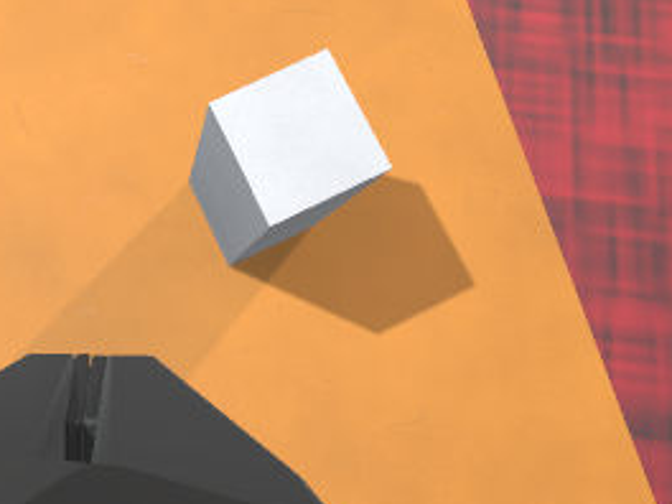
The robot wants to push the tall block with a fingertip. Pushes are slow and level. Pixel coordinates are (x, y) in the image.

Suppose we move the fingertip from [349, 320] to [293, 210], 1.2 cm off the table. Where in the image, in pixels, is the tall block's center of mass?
[270, 176]

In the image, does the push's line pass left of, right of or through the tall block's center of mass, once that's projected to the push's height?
Right of it

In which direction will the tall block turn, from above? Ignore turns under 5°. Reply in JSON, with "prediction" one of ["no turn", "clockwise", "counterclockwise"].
{"prediction": "counterclockwise"}
